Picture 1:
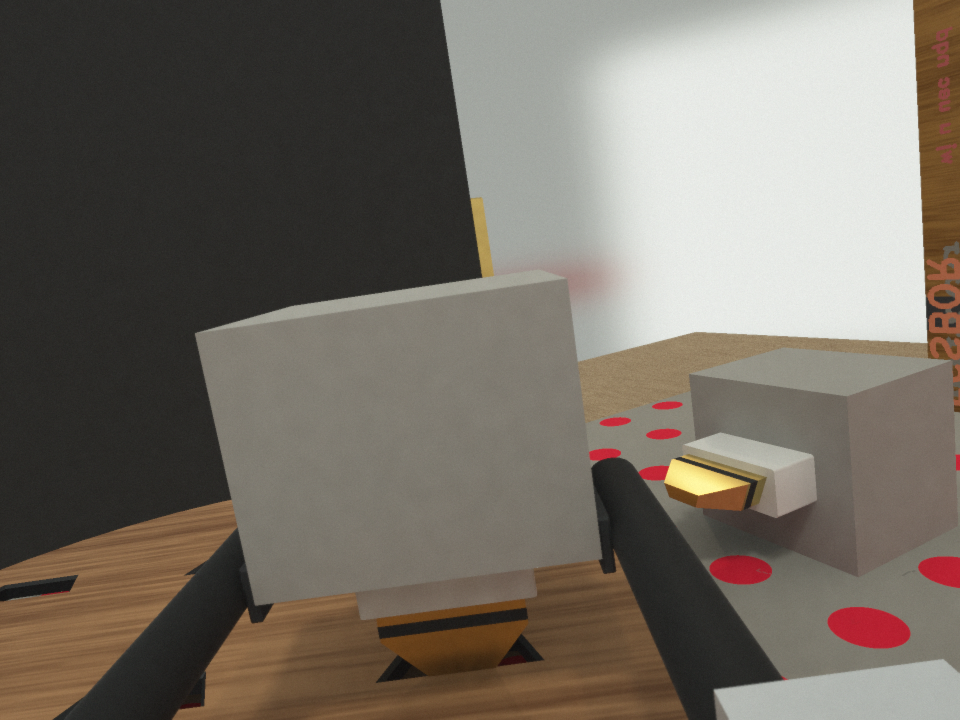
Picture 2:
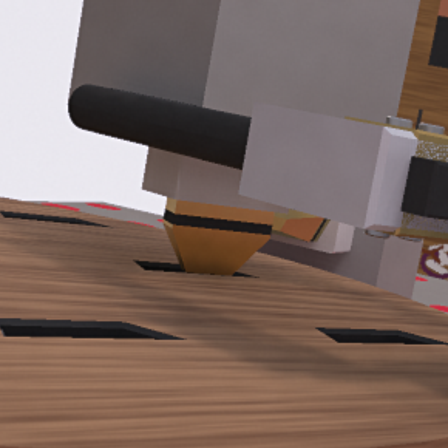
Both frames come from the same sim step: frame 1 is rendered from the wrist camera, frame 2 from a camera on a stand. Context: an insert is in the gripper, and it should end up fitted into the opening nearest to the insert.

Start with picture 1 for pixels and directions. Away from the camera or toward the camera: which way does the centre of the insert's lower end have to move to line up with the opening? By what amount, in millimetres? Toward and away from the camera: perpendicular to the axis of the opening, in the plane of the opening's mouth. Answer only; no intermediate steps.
away, 5 mm
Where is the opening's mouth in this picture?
(460, 653)
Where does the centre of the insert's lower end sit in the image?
(462, 666)
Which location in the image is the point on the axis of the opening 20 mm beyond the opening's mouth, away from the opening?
(446, 569)
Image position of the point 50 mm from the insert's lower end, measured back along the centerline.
(425, 441)
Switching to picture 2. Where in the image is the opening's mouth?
(190, 268)
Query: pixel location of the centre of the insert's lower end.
(204, 272)
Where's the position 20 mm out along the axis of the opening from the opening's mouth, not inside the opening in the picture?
(203, 188)
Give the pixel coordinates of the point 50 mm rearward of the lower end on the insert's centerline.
(240, 67)
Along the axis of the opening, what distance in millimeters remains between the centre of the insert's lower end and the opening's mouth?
0 mm
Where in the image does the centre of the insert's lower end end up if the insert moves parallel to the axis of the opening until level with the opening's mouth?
(204, 273)
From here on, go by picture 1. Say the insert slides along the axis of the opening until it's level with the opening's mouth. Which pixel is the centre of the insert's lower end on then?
(462, 666)
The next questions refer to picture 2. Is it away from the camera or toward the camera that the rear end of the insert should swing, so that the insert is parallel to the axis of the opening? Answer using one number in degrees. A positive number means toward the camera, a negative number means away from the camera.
0
